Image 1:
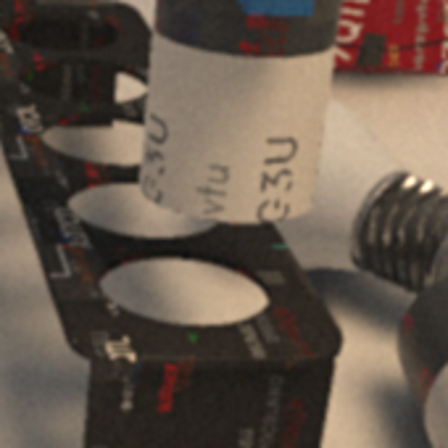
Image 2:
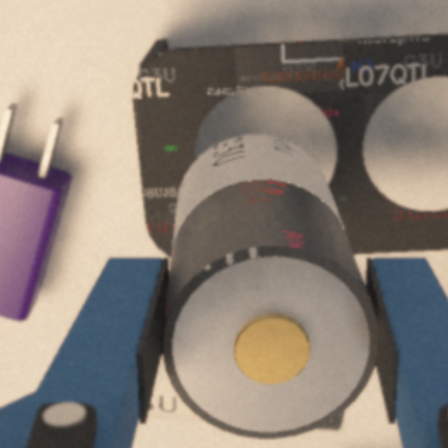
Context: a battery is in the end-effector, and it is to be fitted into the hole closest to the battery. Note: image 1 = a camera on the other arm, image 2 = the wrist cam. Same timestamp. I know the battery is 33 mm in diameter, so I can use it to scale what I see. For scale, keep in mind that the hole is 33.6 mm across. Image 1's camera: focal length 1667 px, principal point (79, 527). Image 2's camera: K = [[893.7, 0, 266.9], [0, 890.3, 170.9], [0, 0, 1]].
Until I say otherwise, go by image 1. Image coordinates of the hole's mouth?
(184, 285)

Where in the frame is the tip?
(225, 193)

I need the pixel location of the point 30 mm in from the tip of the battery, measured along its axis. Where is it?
(244, 33)

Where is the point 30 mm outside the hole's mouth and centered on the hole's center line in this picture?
(202, 139)

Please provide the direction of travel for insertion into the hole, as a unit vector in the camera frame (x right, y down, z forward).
[-0.07, 0.83, 0.55]

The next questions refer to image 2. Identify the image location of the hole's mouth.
(265, 156)

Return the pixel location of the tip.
(254, 207)

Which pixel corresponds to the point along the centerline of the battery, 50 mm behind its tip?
(267, 313)

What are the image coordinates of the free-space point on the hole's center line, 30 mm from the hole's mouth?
(265, 199)

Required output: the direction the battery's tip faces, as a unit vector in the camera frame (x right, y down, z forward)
[-0.06, -0.31, 0.95]

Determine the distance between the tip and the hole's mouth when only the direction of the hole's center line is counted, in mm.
20.4 mm

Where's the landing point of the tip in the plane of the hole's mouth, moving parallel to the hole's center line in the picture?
(255, 177)

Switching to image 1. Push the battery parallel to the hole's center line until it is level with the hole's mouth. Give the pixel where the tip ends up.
(213, 291)

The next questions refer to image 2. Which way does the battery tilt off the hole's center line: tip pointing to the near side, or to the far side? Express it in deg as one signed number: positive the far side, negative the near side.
0

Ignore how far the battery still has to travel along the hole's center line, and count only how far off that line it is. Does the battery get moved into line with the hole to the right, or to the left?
right

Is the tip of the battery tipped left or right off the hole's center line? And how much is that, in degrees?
Left, 3 degrees

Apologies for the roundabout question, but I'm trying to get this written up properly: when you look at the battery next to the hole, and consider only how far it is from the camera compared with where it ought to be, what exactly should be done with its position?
Move it closer to the camera

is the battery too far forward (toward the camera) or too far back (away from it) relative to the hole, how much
too far back, 5.4 mm

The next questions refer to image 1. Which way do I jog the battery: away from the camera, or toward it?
away

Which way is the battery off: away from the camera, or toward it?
toward
